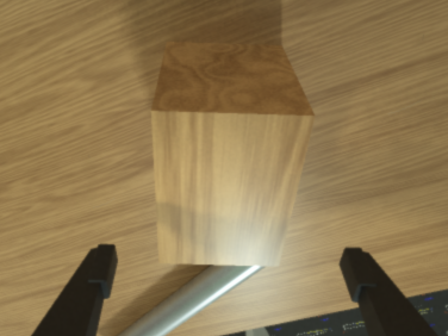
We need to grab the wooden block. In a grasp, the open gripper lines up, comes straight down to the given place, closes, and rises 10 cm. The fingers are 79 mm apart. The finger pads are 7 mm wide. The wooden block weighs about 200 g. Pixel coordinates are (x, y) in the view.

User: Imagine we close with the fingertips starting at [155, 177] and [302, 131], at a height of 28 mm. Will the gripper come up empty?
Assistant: No.
